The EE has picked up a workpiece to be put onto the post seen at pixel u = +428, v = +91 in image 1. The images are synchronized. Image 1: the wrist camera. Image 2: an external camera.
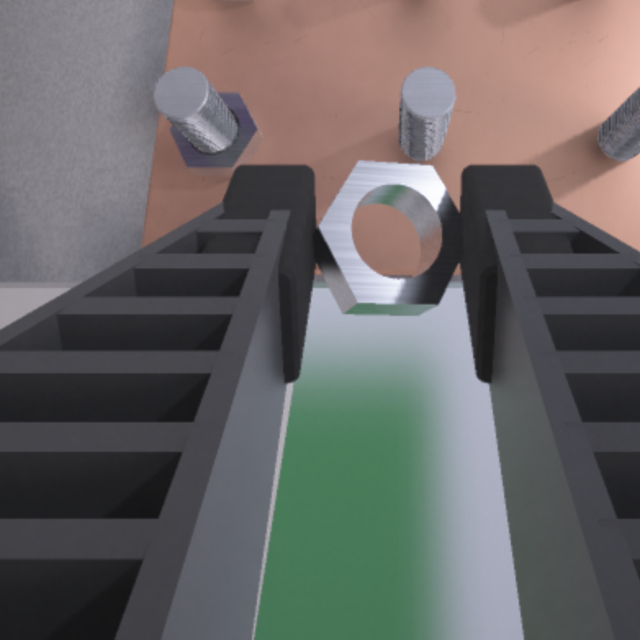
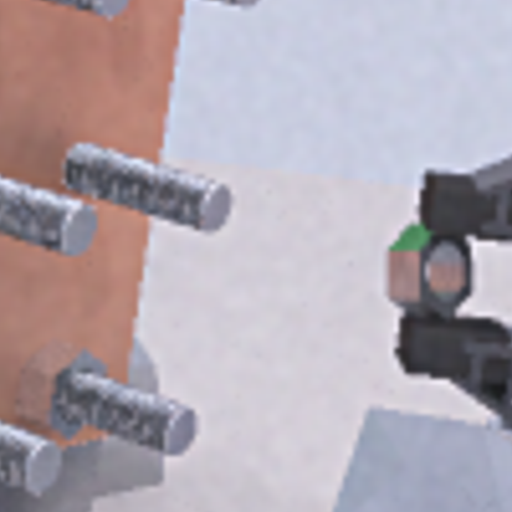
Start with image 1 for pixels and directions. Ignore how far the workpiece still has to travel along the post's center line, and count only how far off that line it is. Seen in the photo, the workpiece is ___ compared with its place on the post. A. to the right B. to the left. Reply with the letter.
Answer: B
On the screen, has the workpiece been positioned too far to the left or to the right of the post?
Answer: It has been positioned too far to the left.
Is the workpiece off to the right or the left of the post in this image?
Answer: The left
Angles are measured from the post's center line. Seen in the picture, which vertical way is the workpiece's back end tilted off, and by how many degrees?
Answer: Up, 7°
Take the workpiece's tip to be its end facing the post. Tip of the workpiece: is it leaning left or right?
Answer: Left.
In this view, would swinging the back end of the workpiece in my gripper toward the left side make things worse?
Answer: No
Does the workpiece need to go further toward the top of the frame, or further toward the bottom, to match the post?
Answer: Further toward the top
